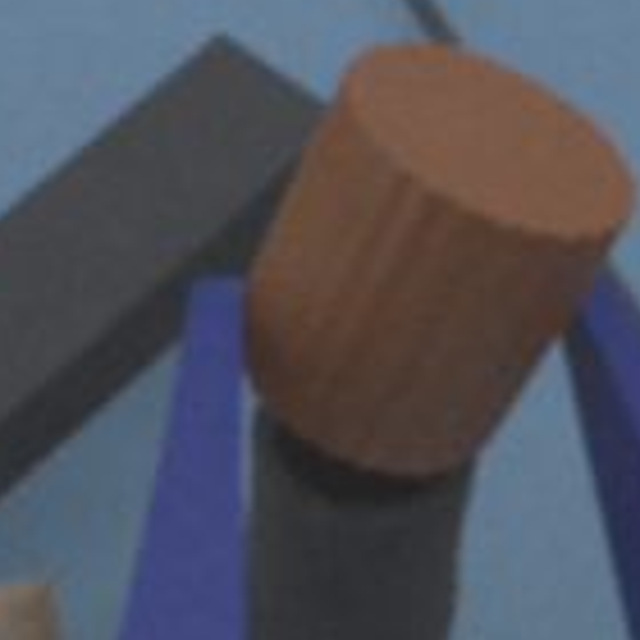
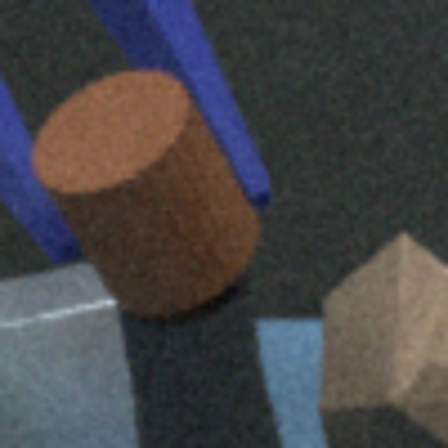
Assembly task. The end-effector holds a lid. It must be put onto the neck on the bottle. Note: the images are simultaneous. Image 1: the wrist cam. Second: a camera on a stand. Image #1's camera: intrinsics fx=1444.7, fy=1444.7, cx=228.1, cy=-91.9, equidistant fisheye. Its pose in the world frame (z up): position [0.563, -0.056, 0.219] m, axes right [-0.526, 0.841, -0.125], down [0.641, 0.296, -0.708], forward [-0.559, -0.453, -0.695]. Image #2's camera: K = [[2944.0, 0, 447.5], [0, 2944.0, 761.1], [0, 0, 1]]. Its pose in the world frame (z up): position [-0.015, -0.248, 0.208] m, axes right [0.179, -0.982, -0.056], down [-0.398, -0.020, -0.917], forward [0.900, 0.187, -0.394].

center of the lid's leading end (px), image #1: (366, 366)
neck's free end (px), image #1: (366, 428)
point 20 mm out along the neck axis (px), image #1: (380, 310)
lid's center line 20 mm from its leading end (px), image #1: (444, 224)
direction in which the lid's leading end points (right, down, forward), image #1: [-0.34, 0.86, 0.39]
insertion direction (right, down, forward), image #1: [0.00, 0.84, 0.55]
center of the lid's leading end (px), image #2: (182, 254)
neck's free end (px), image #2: (183, 293)
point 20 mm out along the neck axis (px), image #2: (167, 196)
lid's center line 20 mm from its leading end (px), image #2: (137, 177)
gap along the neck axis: 9 mm
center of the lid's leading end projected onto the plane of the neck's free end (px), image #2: (189, 297)
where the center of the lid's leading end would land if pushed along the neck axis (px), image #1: (361, 415)
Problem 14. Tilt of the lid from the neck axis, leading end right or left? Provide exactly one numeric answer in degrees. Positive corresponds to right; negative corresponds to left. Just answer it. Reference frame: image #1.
-18
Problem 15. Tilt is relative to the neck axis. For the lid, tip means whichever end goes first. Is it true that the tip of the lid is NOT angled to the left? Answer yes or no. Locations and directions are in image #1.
no
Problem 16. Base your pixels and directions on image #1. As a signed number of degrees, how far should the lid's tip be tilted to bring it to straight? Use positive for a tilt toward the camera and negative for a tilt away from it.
-12°
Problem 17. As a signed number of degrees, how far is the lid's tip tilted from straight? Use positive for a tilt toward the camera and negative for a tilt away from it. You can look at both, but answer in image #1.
+12°
